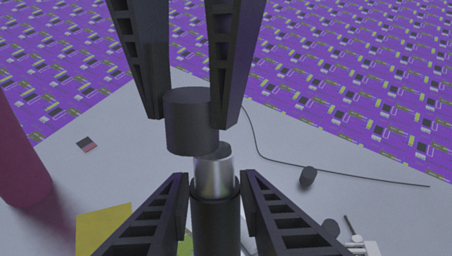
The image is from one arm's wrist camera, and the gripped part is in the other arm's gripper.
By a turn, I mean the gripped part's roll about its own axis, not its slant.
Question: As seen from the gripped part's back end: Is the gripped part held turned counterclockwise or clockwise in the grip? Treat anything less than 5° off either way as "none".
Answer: counterclockwise

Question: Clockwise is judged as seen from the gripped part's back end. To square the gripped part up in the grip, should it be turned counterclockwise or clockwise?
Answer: clockwise

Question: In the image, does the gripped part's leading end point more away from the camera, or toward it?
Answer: away
